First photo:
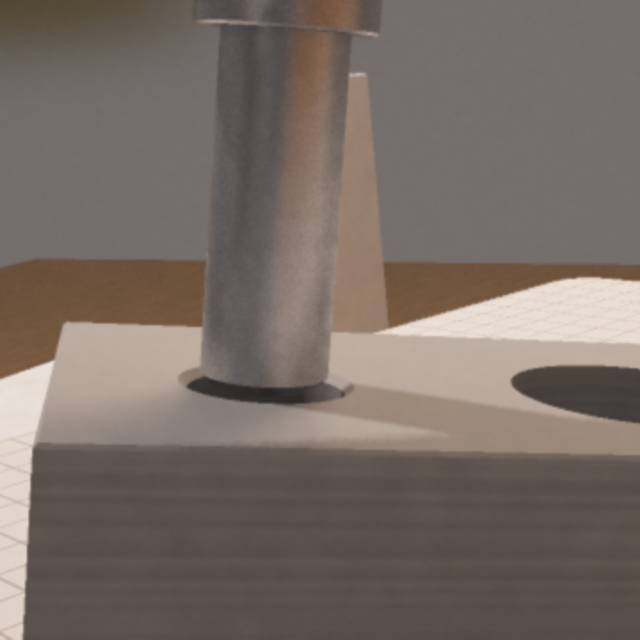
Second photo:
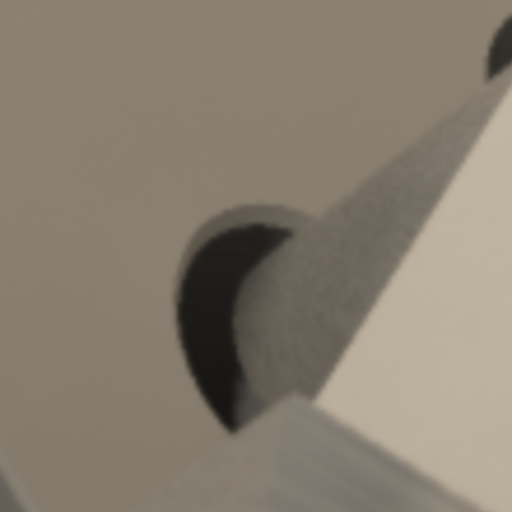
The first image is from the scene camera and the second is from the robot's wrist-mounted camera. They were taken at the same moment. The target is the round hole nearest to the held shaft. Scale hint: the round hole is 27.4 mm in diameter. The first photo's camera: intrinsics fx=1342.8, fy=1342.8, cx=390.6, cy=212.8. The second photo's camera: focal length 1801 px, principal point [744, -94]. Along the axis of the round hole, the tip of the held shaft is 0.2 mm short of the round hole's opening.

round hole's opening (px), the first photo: [266, 382]
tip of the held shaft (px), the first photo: [263, 384]
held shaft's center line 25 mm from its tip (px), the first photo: [272, 239]
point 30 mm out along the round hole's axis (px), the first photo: [278, 209]
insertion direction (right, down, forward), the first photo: [-0.08, 0.99, 0.10]
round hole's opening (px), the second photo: [306, 340]
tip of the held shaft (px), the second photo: [315, 361]
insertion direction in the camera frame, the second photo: [-0.73, 0.56, 0.39]
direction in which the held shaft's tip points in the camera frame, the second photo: [-0.72, 0.56, 0.40]
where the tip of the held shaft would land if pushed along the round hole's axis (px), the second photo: [314, 362]
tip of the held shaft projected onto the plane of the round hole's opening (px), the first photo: [263, 385]
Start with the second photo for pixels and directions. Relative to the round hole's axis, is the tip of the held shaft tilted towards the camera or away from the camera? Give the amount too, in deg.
0.1 degrees away
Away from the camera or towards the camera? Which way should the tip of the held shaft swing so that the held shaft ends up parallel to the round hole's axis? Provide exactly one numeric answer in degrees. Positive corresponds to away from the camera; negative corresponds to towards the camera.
-0.1
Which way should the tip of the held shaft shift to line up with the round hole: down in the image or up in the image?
up
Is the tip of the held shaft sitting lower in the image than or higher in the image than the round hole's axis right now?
lower
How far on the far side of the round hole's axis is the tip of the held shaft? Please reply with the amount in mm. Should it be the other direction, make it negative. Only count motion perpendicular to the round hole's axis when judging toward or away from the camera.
-0.9
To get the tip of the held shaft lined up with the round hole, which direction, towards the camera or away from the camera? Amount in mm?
0.9 mm away
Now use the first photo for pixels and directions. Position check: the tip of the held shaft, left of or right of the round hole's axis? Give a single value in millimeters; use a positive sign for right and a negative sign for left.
-0.5
